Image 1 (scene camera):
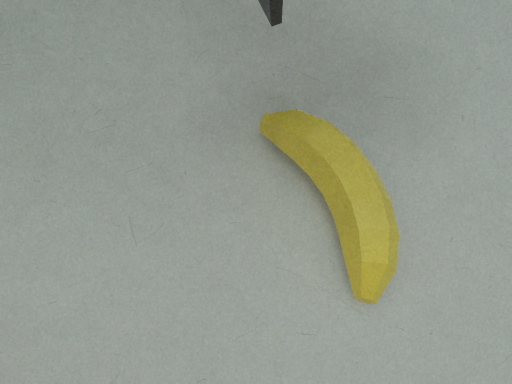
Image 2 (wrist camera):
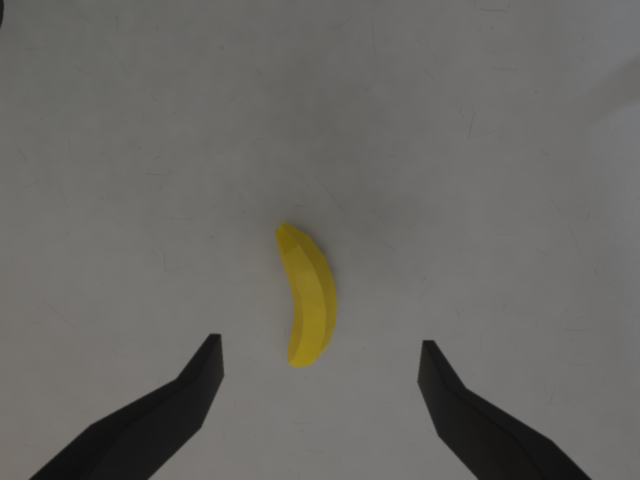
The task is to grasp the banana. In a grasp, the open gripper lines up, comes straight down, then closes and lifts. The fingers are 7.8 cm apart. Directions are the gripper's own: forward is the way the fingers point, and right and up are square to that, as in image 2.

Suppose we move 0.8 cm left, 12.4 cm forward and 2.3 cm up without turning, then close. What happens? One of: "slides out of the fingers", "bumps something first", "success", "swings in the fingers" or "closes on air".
slides out of the fingers

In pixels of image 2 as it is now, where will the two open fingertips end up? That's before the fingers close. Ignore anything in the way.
(261, 224) and (365, 227)
